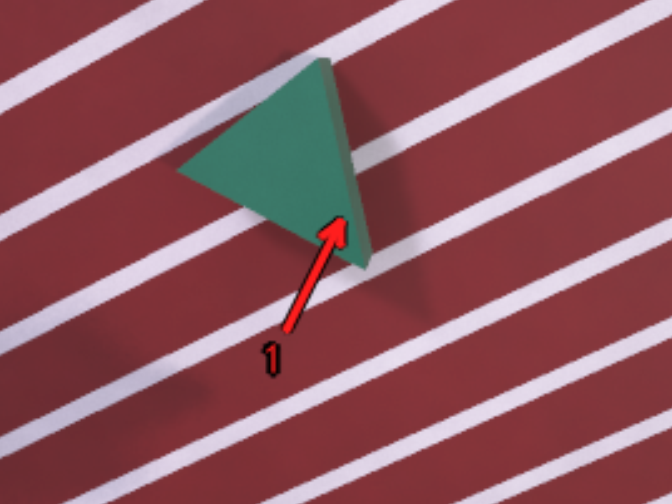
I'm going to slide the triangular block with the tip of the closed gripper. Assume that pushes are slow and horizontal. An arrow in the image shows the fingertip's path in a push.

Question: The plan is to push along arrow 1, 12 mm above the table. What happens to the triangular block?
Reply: It slides, and turns counterclockwise by about 20° (seen from above).
